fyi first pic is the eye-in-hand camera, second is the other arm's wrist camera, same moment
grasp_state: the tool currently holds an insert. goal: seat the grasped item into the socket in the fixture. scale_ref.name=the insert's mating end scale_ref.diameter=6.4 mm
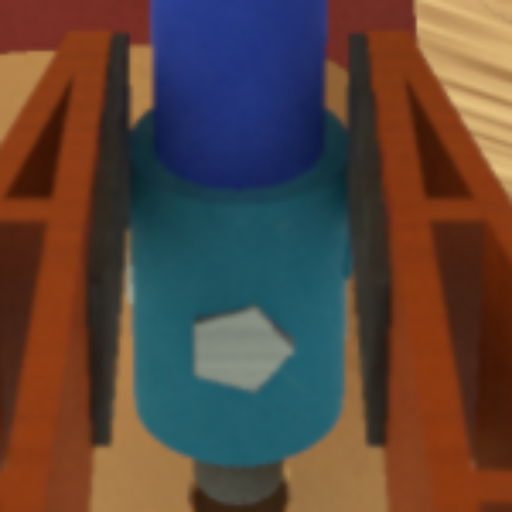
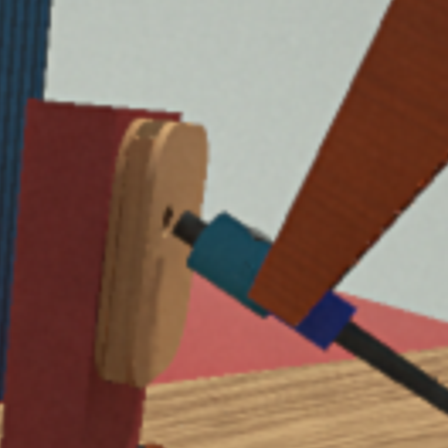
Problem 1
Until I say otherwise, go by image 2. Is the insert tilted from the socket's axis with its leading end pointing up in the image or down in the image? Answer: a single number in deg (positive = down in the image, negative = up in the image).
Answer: -25
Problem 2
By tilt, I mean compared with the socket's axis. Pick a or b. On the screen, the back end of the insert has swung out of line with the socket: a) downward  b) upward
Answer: a
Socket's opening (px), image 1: (240, 489)
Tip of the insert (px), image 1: (238, 473)
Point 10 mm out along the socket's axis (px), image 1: (230, 426)
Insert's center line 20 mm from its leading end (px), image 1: (238, 236)
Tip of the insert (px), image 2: (180, 222)
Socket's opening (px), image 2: (167, 221)
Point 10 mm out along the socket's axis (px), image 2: (211, 227)
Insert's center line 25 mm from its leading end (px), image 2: (274, 285)
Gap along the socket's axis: 3.0 mm
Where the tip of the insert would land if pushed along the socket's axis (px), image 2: (167, 220)
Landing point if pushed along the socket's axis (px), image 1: (241, 492)
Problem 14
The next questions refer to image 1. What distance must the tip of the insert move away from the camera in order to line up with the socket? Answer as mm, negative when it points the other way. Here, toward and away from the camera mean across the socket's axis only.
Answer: 0.2
